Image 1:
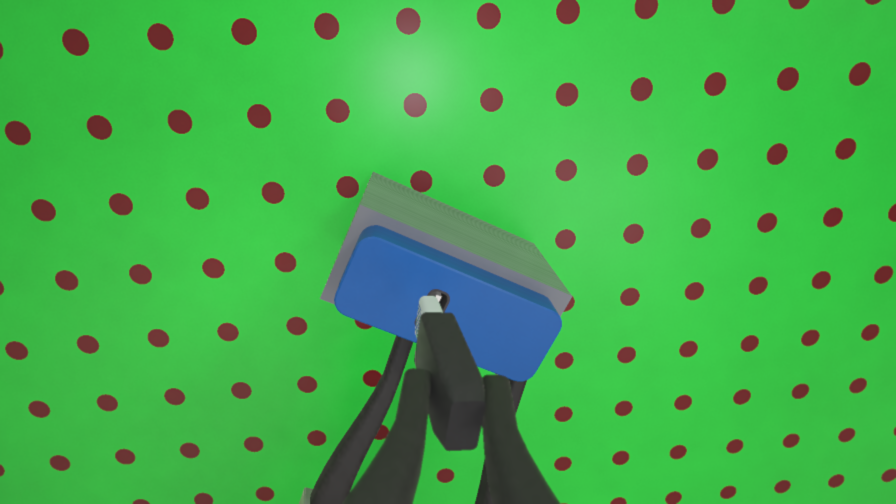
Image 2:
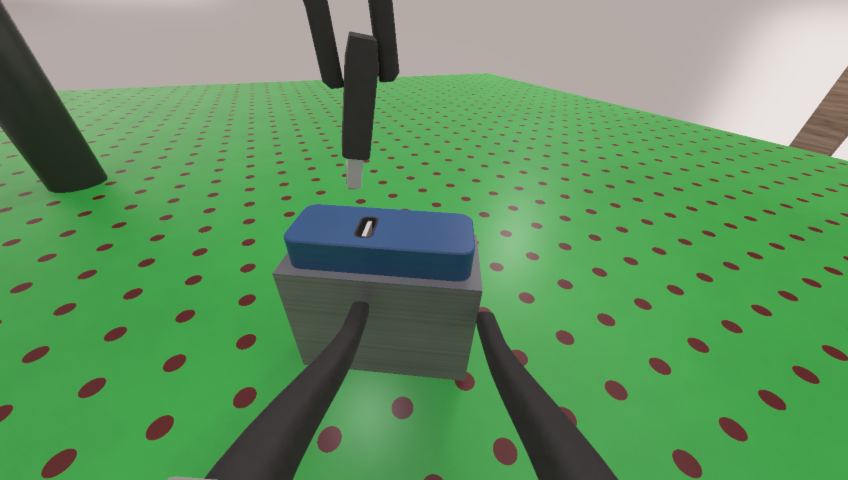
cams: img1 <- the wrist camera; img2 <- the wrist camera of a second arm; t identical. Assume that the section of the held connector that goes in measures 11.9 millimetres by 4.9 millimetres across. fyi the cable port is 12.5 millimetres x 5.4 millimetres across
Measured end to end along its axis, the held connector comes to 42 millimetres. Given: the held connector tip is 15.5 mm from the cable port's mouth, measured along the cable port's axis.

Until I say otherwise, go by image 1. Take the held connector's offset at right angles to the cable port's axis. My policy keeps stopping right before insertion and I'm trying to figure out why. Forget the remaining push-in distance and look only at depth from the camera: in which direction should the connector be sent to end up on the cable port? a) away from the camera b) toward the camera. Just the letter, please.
a
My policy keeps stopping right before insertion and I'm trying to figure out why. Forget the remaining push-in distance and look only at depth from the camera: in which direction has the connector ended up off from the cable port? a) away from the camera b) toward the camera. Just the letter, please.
b
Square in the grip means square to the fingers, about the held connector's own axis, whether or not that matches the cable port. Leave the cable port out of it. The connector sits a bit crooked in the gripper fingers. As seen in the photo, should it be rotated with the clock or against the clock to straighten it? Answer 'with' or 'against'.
against
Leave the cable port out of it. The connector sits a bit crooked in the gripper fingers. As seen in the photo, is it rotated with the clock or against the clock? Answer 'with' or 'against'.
with
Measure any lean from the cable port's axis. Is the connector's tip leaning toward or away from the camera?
It's leaning toward the camera.
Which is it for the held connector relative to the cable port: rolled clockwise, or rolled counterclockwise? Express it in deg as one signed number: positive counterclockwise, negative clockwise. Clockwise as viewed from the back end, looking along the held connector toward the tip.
17
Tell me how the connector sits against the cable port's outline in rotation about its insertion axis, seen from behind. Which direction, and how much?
Counterclockwise, 17 degrees
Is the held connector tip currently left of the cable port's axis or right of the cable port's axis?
Left
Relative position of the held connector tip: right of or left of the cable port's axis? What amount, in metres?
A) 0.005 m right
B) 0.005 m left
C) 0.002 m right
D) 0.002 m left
D
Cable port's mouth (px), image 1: [432, 310]
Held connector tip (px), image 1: [426, 316]
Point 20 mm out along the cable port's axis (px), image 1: [435, 344]
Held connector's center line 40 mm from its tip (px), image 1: [462, 420]
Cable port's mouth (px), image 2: [366, 226]
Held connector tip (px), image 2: [353, 180]
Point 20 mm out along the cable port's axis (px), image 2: [361, 174]
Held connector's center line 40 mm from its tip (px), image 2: [362, 43]
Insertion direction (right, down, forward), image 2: [-0.02, 0.81, 0.58]
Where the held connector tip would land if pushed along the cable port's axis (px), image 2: [357, 219]
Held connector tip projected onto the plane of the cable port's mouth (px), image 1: [424, 292]
